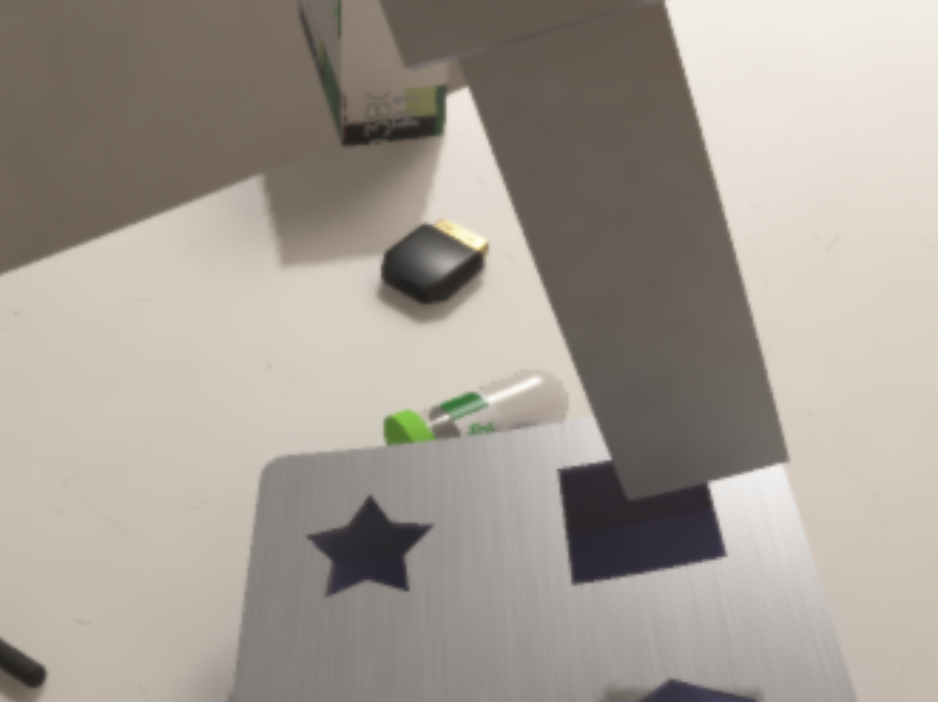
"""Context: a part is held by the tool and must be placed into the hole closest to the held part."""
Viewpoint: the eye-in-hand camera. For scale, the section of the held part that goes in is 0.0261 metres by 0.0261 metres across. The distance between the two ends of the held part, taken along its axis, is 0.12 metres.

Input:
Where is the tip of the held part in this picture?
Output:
(700, 427)
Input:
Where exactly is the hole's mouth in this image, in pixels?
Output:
(638, 512)
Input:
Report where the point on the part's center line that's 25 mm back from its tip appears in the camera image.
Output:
(665, 319)
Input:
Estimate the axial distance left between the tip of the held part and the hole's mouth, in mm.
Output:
37.9
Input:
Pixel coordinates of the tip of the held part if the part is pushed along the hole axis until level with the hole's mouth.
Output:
(709, 542)
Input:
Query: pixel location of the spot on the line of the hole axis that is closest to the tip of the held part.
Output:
(619, 396)
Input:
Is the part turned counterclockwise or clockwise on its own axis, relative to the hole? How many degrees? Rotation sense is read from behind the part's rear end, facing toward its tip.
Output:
4° clockwise
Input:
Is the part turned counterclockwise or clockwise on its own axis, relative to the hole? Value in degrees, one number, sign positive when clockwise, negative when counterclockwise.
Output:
+4
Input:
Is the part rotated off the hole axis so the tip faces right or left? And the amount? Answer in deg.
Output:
8° right
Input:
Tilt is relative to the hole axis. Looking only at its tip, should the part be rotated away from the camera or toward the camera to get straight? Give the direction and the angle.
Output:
Away from the camera, 8°
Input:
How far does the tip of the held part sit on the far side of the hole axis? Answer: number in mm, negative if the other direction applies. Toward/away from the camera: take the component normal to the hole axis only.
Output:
-9.6
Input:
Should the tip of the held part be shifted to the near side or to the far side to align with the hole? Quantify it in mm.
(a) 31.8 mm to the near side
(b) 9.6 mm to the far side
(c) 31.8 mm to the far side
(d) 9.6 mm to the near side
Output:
b
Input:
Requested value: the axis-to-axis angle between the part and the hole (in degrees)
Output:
11
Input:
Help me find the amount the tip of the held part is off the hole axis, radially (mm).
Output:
16.0
